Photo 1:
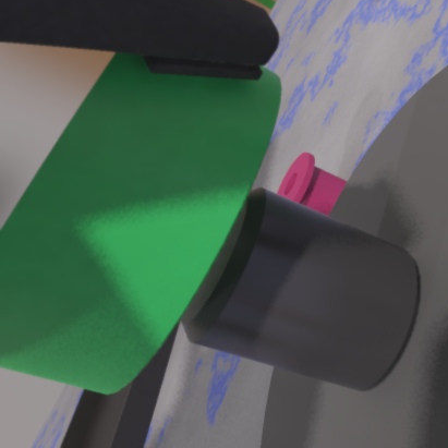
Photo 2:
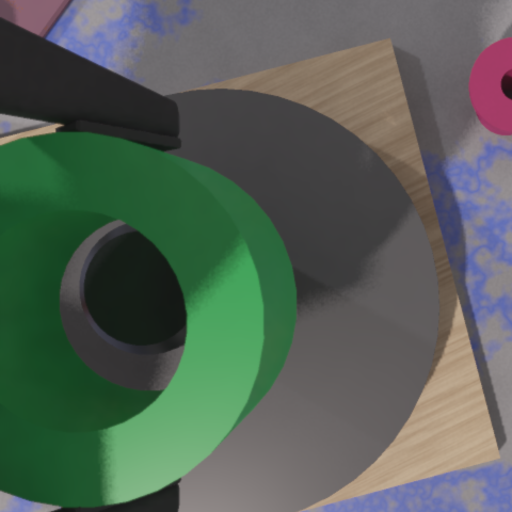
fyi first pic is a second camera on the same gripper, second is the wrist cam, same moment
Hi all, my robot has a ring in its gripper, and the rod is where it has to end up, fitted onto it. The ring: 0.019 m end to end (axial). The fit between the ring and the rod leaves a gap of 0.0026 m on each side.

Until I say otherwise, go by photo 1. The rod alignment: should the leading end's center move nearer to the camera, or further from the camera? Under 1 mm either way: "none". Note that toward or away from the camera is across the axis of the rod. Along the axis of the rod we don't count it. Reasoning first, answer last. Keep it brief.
Photo 1: leading end at [193, 216], rod at [213, 256]
Photo 2: leading end at [148, 303], rod at [141, 288]
Let g be the gap along the axis, d the offset away from photo 1's camera, and s the offset downward in photo 1
s ≈ -4.2 mm
In photo 1 it looks 5.1 mm out along the axis: 0.98 g + 0.2 d = 5.1
In photo 2 it looks -0.7 mm out along the axis: 0.45 g - 0.65 d + 0.61 s = -0.7
Solving: g = 5.1 mm, d = 0.6 mm
Answer: none

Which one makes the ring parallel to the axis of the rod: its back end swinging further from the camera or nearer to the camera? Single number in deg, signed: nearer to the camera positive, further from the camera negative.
-2

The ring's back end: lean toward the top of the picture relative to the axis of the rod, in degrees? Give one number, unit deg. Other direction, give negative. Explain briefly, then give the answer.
Leading end at [193, 216]
10 mm back along its center line: [126, 188]
If it were straight, that would be at [125, 190]
The difference has a component of 1.8 px toward the top of the picture
At about 7.43 px/mm, that's 1.8 / 7.43 = 0.2 mm
Its back end leans asin(0.2 / 10) = 1° that way, so its leading end points toward the bottom of the picture
Answer: +1
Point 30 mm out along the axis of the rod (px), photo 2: [16, 302]
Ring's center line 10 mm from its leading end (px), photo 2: [114, 311]
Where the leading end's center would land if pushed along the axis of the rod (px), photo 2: [162, 300]
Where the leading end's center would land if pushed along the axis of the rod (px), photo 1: [225, 229]
